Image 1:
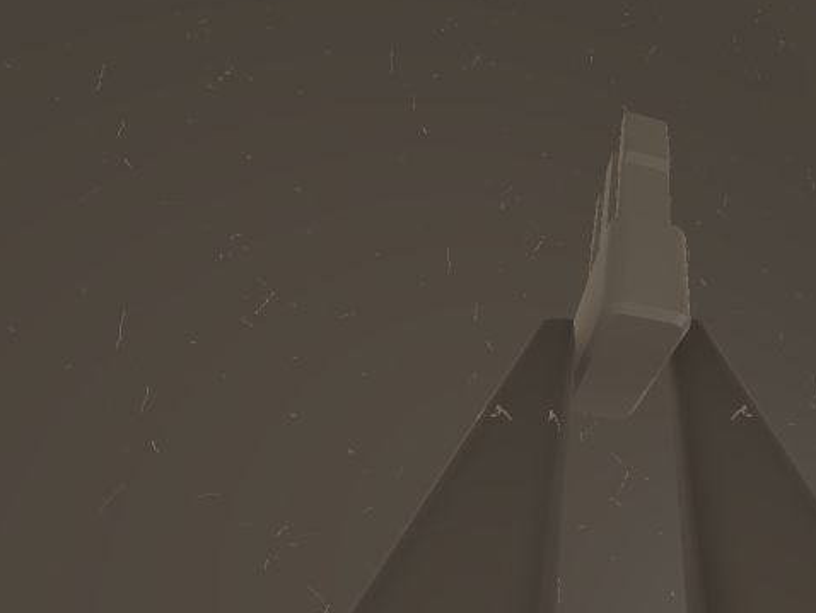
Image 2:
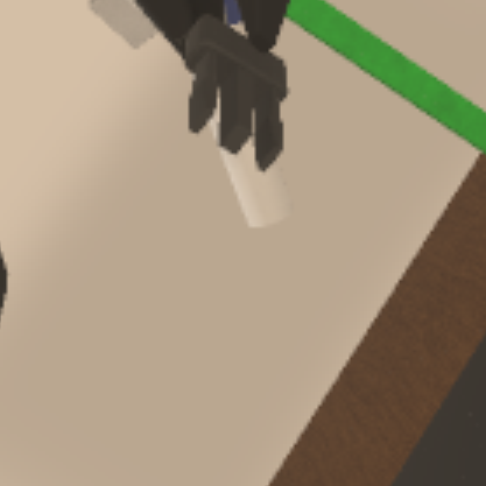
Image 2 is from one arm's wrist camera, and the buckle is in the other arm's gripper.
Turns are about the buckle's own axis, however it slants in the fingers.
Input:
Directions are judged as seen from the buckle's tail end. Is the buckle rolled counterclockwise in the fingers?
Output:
no
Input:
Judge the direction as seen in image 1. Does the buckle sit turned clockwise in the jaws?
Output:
yes
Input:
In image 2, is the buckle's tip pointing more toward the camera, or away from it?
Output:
toward
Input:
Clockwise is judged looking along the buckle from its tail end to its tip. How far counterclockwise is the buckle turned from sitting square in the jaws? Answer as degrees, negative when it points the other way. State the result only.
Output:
-15
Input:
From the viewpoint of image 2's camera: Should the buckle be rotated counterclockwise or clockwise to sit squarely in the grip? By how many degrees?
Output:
clockwise, 15 deg
